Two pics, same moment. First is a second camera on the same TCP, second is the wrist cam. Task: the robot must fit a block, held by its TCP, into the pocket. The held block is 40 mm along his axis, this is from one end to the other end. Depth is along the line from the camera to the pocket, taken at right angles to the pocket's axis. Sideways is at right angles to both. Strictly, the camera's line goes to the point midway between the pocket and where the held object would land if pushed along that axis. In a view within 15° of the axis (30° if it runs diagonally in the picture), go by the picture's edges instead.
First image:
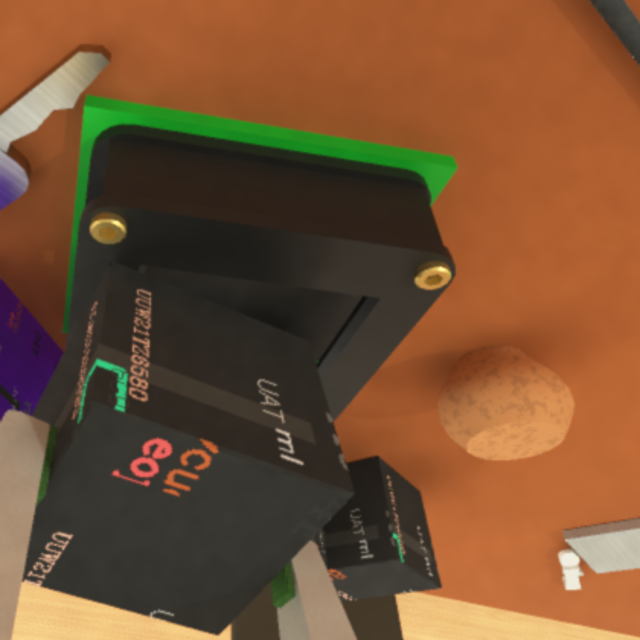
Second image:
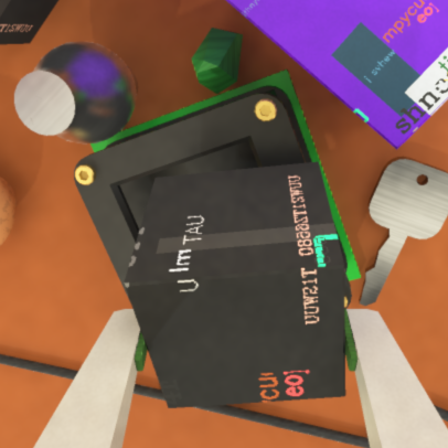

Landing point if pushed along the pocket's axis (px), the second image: (250, 218)
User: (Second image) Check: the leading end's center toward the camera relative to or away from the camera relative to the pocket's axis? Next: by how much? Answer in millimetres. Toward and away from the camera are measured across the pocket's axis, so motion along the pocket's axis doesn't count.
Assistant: Toward, 10.6 mm
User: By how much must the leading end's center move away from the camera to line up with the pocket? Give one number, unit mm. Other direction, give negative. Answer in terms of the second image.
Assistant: 10.6
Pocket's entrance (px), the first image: (231, 347)
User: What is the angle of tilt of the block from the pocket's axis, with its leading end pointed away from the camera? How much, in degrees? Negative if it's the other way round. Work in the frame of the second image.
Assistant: -12
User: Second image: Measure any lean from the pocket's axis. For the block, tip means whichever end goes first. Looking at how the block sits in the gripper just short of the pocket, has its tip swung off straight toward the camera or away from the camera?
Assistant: Its tip has swung 12° toward the camera.
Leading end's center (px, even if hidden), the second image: (245, 231)
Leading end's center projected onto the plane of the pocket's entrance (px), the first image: (166, 339)
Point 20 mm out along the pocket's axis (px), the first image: (234, 427)
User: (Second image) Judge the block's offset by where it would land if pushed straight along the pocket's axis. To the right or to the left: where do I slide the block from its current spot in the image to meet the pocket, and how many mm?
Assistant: To the left, 11.2 mm
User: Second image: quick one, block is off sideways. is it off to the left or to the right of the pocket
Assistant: to the right
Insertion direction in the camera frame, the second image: [0.15, -0.24, 0.96]
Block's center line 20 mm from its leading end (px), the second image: (245, 281)
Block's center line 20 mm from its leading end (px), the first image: (165, 446)
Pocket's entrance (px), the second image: (206, 231)
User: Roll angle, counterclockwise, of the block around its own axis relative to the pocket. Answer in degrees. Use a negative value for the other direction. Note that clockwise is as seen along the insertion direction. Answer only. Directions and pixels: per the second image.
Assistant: -16
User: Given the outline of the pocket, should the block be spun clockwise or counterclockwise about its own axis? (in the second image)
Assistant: Counterclockwise
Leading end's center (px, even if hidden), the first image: (165, 377)
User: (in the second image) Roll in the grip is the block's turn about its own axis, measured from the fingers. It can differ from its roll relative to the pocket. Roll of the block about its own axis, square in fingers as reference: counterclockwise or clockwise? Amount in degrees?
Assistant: Counterclockwise, 7 degrees
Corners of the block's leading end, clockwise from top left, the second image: (157, 177), (316, 162), (321, 277), (186, 288)
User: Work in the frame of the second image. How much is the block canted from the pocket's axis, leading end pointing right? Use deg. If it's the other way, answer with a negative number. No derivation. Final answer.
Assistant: -14
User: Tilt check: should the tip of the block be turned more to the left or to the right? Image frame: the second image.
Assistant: right
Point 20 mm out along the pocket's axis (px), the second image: (190, 259)
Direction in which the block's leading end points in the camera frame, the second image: [0.00, -0.51, 0.86]
